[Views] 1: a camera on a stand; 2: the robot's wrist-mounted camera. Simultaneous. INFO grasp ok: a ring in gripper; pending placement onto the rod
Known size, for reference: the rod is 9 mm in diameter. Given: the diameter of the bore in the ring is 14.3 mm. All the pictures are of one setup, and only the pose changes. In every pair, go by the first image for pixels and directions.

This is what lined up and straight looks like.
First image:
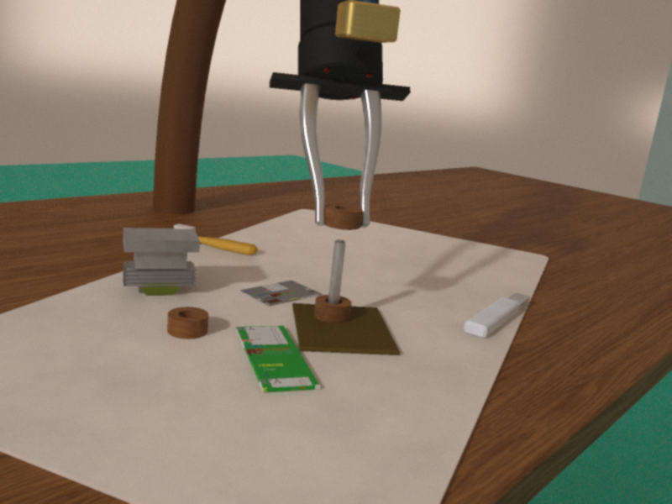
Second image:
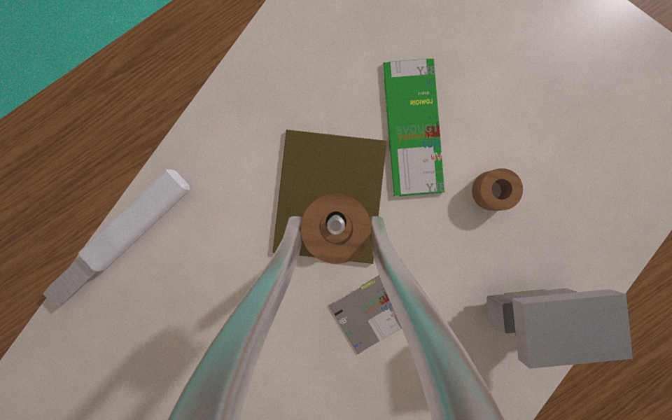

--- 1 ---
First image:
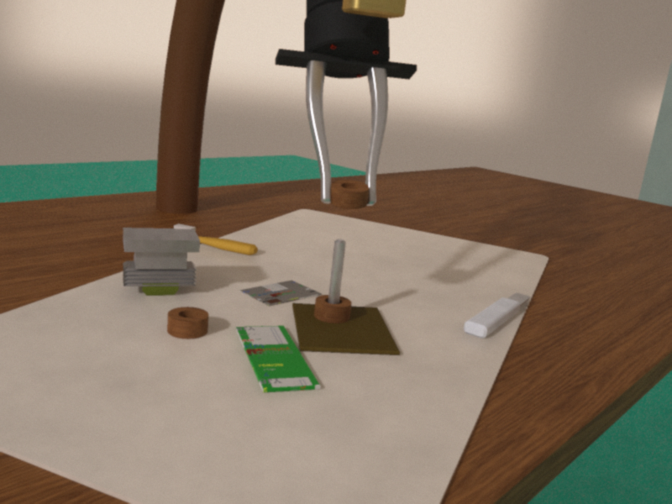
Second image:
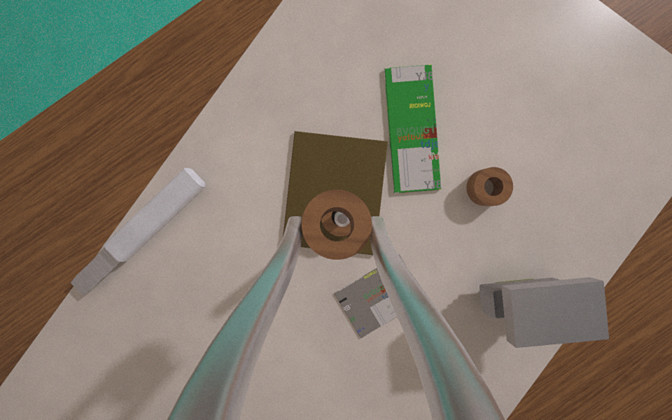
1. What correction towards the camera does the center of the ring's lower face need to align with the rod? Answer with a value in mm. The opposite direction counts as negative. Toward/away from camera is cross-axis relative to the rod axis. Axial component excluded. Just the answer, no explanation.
3.6
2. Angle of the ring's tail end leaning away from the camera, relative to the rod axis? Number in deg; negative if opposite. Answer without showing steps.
-9.0
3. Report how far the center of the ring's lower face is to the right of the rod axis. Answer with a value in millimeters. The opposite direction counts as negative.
3.1
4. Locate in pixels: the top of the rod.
[340, 239]
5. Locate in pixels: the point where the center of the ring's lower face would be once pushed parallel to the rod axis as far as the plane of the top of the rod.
[344, 239]
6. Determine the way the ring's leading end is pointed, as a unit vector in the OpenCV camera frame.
[-0.09, 0.90, 0.43]

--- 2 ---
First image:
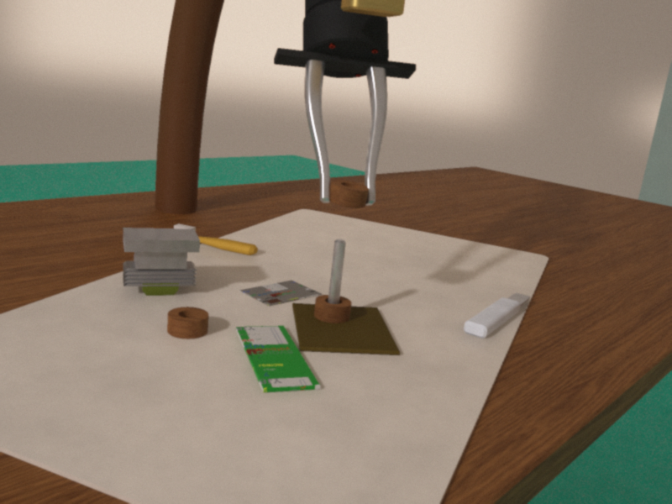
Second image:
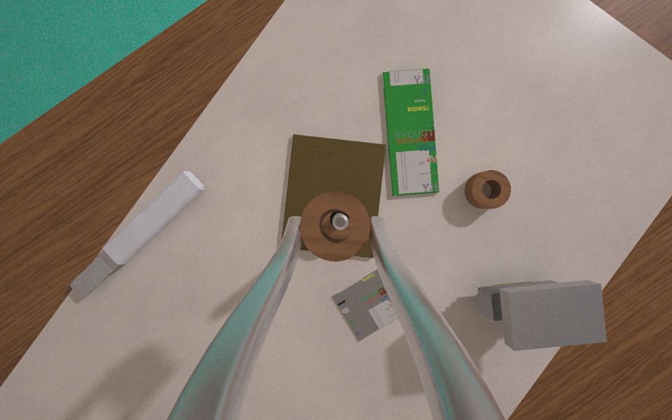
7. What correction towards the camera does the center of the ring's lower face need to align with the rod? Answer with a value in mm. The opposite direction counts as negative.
1.5
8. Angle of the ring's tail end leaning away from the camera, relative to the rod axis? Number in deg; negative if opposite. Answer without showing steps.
-3.5
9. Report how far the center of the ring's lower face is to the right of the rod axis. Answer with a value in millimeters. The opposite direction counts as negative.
1.7
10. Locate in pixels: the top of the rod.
[340, 239]
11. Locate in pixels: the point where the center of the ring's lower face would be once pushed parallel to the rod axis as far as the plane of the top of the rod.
[342, 239]
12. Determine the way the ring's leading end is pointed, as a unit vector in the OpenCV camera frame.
[-0.19, 0.92, 0.34]
